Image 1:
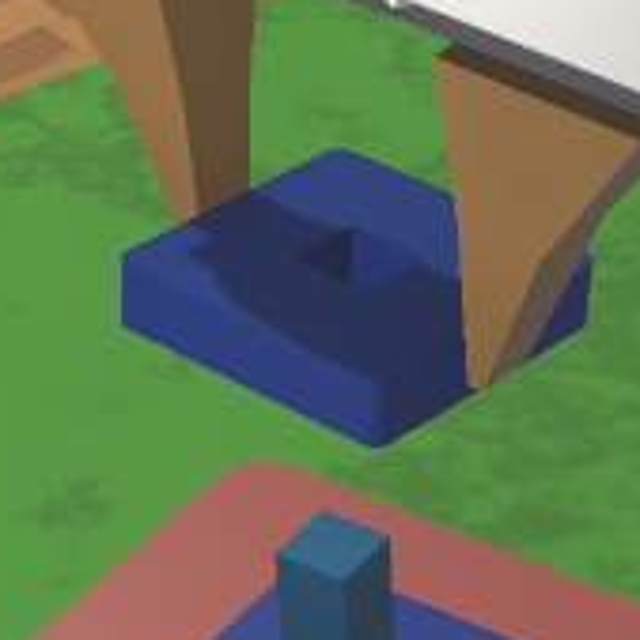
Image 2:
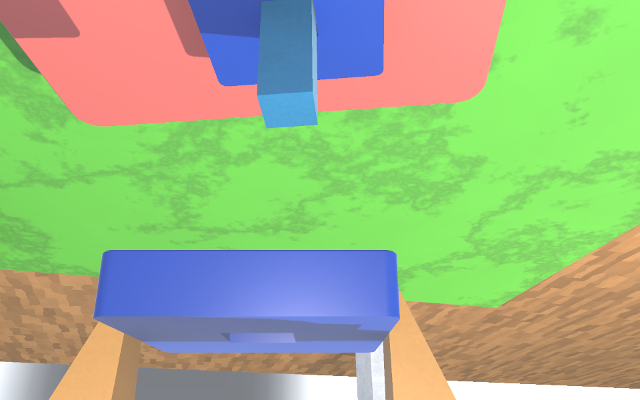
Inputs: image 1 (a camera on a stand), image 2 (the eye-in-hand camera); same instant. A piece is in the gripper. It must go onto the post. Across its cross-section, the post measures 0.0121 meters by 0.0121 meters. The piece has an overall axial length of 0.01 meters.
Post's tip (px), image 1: (332, 544)
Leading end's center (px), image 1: (354, 323)
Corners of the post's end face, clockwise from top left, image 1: (274, 552), (322, 508), (390, 536), (342, 581)
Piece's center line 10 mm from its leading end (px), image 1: (358, 259)
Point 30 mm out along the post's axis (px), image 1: (322, 378)
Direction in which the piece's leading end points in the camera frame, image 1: [-0.05, 0.79, 0.61]
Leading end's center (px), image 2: (262, 283)
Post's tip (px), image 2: (288, 110)
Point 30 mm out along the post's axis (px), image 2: (286, 231)
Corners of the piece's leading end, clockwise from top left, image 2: (98, 249), (398, 249), (372, 306), (170, 306)
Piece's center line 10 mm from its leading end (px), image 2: (260, 336)
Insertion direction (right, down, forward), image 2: [-0.01, -0.87, 0.49]
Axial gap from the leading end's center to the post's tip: 40 mm
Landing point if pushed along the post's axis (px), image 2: (268, 116)
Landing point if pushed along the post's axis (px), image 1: (366, 549)

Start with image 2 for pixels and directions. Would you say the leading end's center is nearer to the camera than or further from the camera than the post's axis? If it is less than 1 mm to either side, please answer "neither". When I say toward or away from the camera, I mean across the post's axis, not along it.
Further

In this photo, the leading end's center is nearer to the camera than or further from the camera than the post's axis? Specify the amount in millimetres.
2 mm further

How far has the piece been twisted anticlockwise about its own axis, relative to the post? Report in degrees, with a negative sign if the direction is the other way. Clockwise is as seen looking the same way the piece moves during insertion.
-5

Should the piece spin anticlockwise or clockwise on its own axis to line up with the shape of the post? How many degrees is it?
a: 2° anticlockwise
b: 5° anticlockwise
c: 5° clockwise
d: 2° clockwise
b

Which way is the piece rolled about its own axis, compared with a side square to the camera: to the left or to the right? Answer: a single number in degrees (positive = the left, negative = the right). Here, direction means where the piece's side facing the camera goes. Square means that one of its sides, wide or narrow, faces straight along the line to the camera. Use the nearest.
6

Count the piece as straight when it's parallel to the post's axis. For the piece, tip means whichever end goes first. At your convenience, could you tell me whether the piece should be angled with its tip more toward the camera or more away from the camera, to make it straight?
Away

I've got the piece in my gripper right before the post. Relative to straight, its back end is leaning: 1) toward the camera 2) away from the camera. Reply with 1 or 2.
2
